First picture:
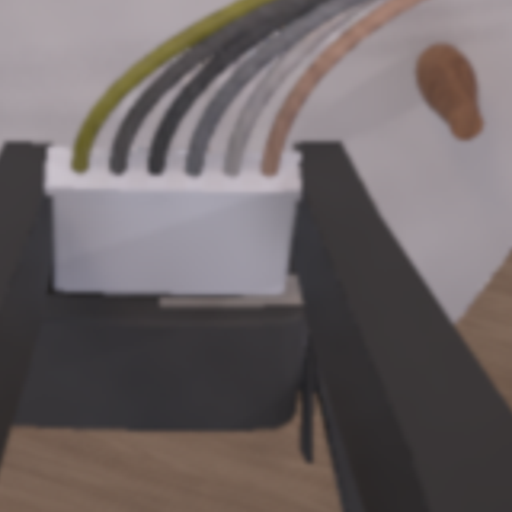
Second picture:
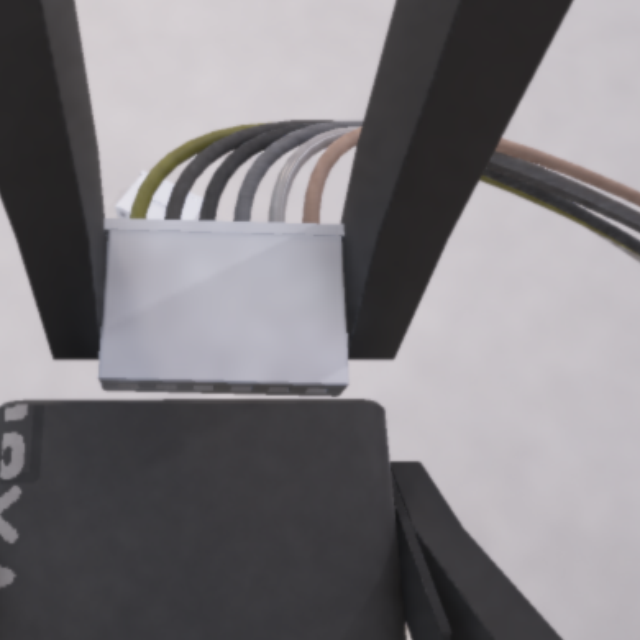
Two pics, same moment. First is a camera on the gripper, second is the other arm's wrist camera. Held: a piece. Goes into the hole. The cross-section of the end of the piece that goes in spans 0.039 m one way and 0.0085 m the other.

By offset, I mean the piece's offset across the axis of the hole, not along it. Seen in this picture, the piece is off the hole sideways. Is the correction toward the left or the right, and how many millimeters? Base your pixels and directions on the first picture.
Toward the left, 6.6 mm
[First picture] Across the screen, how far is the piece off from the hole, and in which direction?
6.6 mm to the right
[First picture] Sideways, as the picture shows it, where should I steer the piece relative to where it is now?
Further left
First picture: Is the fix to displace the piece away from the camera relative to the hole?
Yes
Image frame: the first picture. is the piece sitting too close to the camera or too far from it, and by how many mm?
too close to the camera, 2.3 mm
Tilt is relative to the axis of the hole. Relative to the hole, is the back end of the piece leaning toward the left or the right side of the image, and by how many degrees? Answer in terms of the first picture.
Toward the right side, 2 degrees
